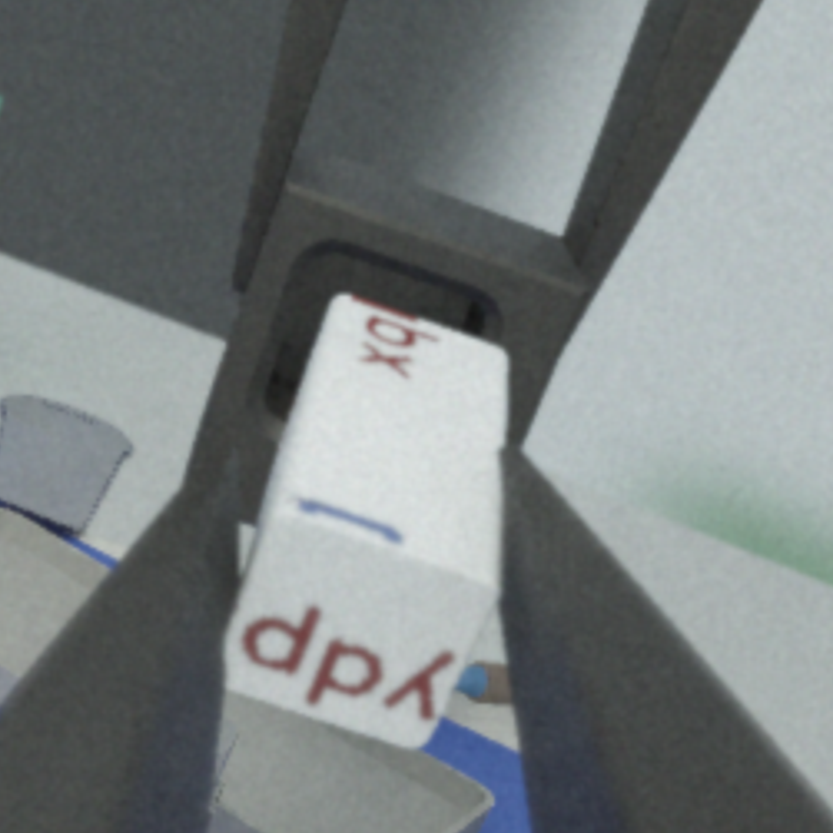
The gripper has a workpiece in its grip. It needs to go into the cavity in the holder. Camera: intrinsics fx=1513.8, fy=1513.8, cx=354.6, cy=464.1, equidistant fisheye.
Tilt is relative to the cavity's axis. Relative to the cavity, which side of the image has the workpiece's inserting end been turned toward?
Right
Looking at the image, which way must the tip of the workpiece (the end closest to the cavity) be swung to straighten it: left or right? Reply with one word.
left
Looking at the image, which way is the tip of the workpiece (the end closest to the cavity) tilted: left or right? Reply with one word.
right
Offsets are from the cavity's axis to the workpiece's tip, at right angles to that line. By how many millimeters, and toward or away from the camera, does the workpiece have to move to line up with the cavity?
3 mm away from the camera.
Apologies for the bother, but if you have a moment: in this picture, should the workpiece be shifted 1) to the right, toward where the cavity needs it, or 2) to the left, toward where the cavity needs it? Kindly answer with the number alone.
2
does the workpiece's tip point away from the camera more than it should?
no
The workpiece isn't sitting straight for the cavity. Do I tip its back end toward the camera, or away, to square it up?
Toward
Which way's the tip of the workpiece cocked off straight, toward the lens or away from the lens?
Toward
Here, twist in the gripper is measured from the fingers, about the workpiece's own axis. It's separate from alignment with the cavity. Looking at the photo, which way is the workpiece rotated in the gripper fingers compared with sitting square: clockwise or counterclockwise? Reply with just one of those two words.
clockwise
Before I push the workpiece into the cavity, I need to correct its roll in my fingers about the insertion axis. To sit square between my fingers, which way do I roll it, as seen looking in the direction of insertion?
Counterclockwise
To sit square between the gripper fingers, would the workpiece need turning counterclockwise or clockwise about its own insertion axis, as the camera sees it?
Counterclockwise
